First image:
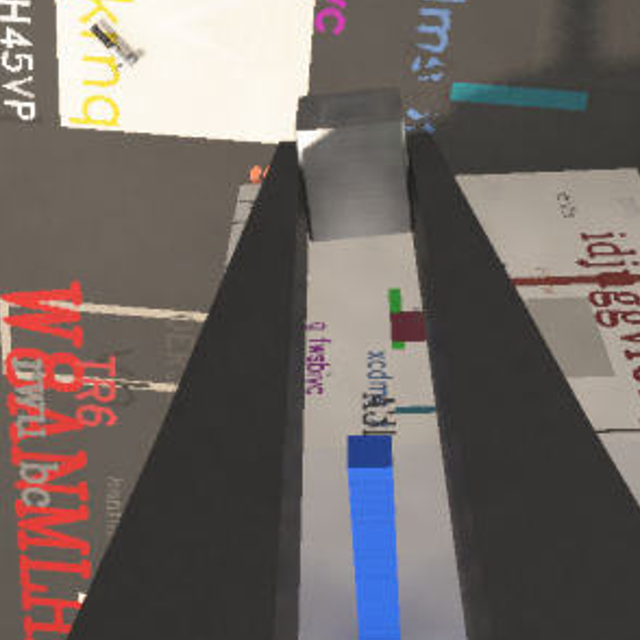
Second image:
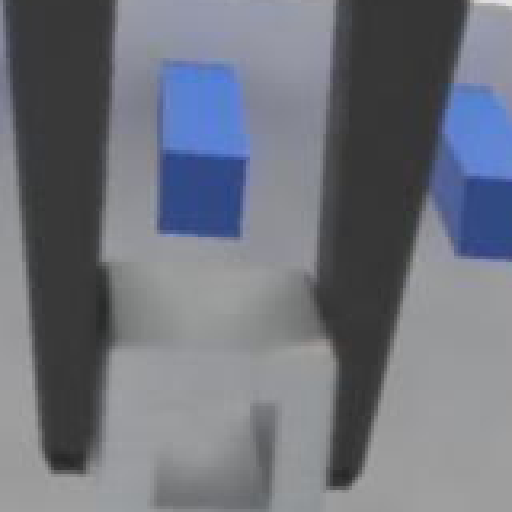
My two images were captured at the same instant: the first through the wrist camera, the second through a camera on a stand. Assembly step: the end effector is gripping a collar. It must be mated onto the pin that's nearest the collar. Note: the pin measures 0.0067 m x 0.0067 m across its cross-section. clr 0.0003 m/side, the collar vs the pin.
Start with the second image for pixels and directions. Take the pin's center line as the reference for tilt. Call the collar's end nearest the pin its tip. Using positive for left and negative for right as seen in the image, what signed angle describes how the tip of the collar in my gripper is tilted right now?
3°

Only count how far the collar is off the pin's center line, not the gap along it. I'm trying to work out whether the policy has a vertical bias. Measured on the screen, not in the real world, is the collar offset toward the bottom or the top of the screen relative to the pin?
Bottom

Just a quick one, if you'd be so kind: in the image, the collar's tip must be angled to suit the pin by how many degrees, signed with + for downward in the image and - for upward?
+6°

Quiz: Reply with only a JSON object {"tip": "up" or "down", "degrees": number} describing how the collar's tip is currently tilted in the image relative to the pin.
{"tip": "up", "degrees": 6}

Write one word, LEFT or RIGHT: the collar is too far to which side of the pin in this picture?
LEFT
